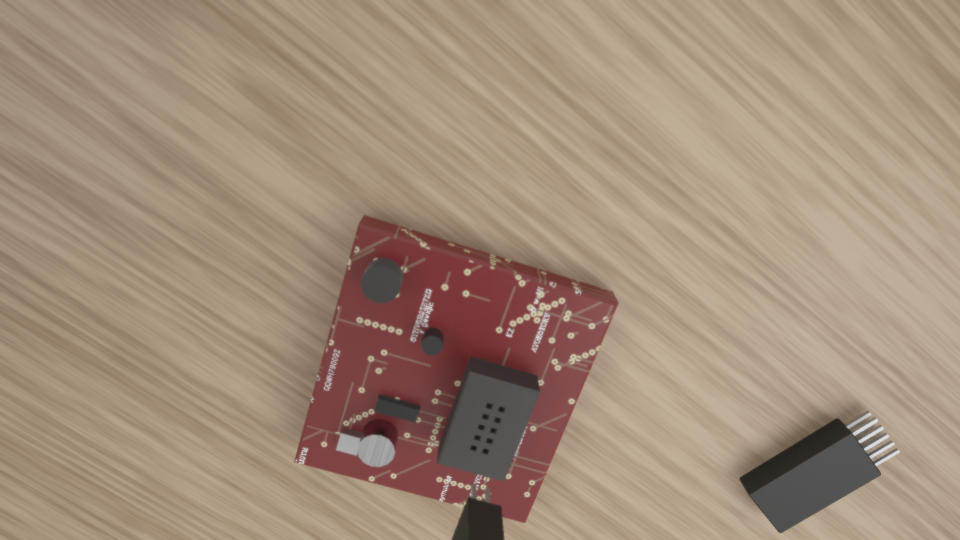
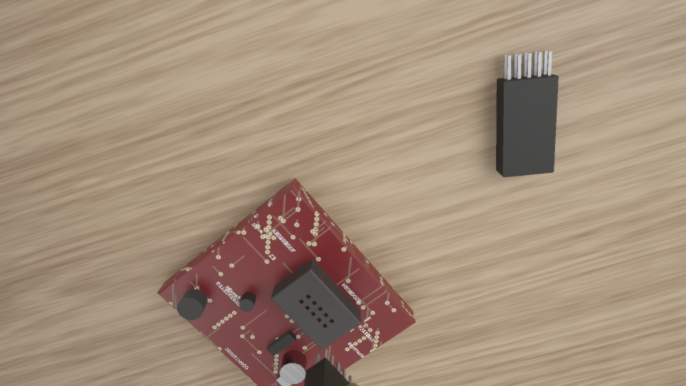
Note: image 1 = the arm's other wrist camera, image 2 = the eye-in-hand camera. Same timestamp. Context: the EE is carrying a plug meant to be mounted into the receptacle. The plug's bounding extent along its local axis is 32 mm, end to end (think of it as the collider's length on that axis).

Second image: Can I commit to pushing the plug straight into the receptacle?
Not yet. Swing the plug's back end 2 deg away from the camera, pivoting on its tip. Shift the plug 6 mm left and 7 mm towards the camera. Then guide it straight in.
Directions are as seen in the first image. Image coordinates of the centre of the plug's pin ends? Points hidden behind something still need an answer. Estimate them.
(471, 510)
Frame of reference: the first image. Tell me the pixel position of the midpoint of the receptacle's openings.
(487, 429)
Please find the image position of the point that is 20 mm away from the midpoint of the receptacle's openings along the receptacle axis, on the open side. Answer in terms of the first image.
(488, 495)
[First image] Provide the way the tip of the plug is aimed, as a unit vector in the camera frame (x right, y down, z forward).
[-0.03, -0.30, 0.95]
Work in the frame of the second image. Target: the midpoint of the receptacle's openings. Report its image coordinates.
(316, 311)
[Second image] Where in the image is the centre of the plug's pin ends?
(334, 365)
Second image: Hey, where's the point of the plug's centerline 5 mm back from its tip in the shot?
(333, 379)
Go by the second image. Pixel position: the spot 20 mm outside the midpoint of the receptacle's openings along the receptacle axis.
(312, 359)
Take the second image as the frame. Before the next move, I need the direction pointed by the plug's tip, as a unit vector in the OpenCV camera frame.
[0.01, -0.30, 0.95]
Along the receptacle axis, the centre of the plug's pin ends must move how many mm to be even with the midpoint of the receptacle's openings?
14 mm
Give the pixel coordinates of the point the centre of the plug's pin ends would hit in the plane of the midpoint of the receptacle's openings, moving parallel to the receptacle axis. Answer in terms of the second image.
(334, 332)
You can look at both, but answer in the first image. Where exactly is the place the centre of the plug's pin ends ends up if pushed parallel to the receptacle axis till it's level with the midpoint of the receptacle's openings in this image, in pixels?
(472, 463)
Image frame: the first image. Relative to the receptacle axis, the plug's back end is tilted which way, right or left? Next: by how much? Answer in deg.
Right, 1 deg
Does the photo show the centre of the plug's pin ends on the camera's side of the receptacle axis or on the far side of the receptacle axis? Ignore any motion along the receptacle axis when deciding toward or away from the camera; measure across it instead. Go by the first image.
Far side
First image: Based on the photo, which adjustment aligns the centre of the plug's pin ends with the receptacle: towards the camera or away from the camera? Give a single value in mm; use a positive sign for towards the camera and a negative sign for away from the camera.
8
